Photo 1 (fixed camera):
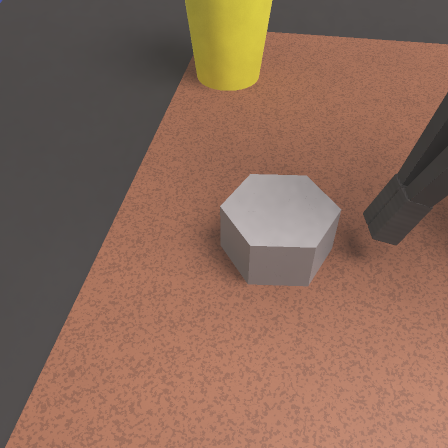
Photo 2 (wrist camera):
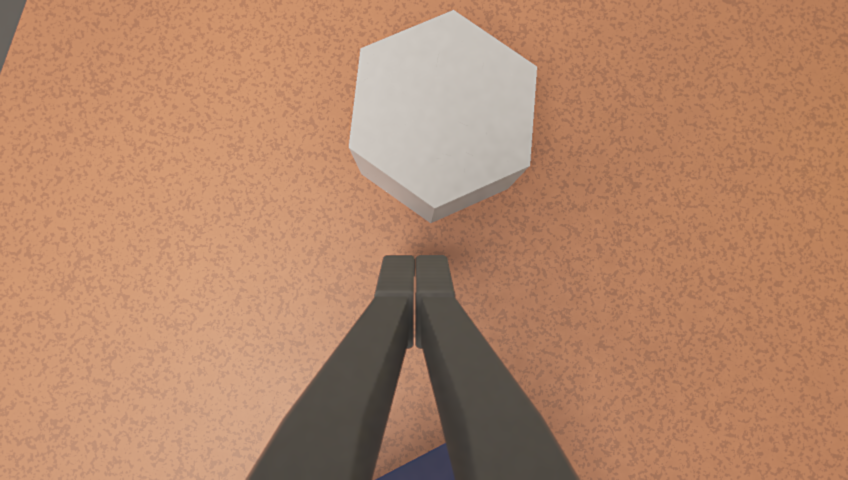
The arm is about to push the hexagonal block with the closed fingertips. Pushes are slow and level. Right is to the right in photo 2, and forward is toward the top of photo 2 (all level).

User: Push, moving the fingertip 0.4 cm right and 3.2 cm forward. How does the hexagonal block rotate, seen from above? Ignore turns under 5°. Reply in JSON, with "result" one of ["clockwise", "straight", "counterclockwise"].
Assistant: {"result": "straight"}
